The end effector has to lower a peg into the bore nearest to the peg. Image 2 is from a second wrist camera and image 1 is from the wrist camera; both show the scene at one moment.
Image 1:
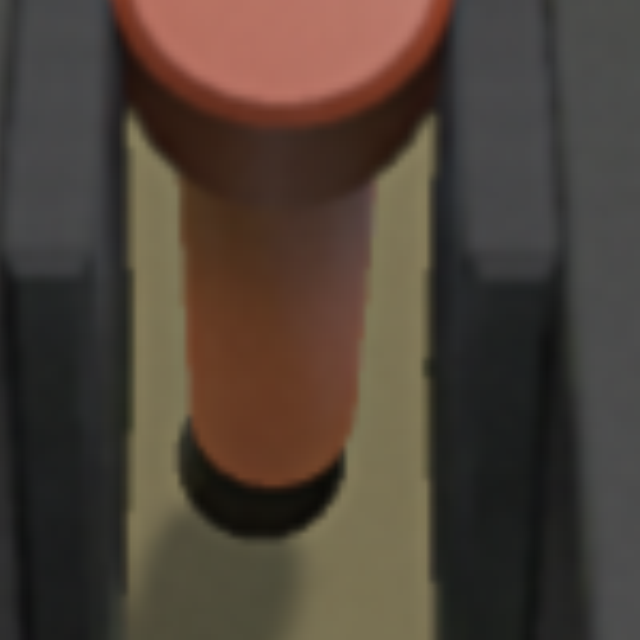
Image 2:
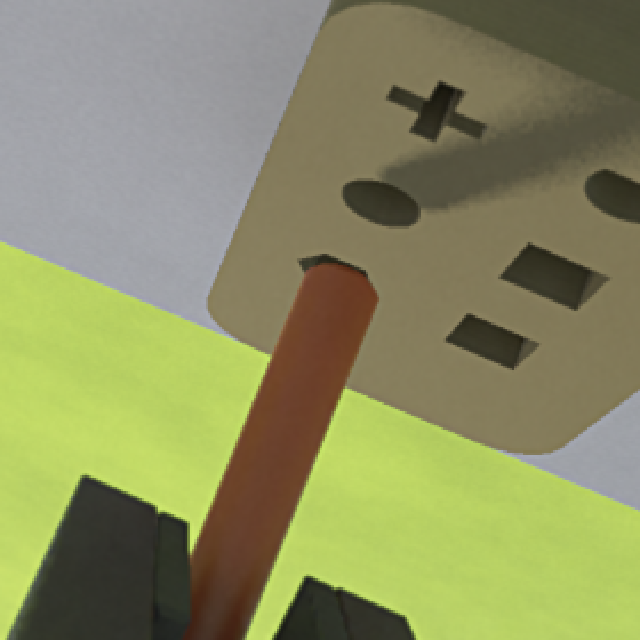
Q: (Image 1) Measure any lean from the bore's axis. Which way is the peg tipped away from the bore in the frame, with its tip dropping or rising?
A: dropping
